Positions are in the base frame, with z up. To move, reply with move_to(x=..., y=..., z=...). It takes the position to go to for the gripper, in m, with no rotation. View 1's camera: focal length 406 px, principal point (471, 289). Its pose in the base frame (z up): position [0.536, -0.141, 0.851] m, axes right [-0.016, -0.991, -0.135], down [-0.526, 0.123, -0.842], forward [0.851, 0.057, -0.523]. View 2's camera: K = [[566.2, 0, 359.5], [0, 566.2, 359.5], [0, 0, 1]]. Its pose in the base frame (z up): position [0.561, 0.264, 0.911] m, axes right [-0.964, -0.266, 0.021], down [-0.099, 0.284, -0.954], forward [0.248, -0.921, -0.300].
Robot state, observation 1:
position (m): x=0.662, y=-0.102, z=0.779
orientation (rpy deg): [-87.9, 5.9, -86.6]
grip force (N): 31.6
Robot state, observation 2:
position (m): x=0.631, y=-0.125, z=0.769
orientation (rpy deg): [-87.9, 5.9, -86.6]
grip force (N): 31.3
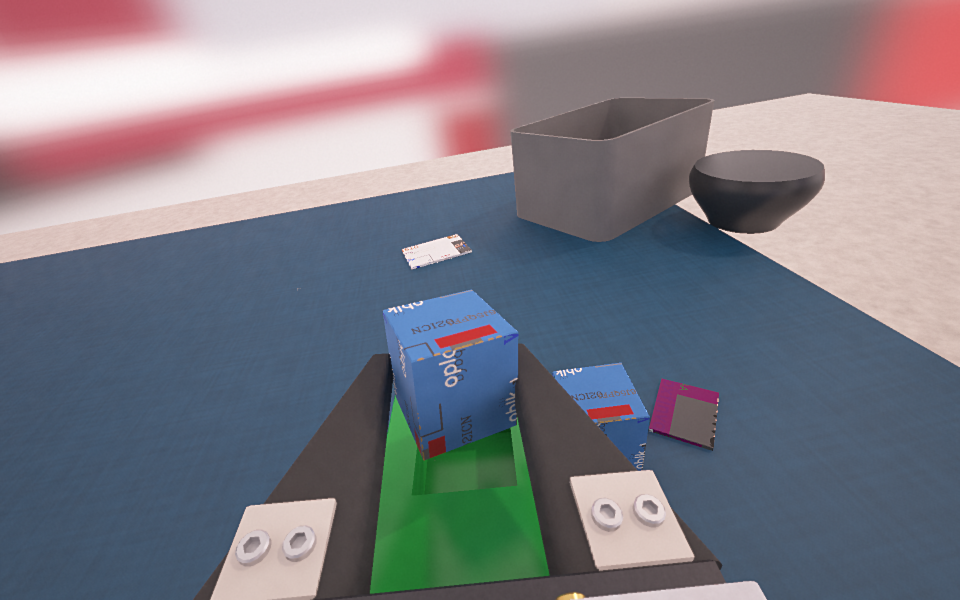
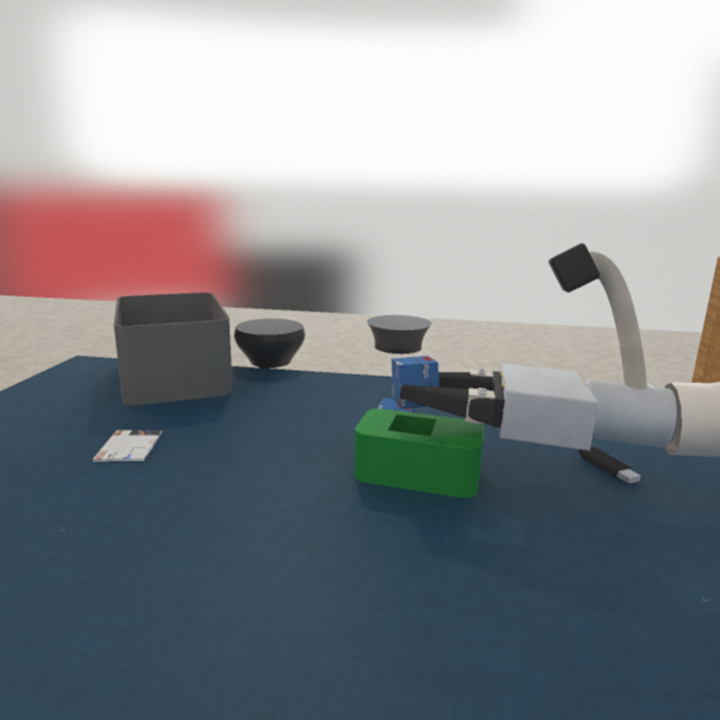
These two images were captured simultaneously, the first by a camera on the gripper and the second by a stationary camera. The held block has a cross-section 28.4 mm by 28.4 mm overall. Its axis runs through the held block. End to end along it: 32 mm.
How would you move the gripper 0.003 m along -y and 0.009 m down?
move_to(x=0.631, y=-0.128, z=0.760)
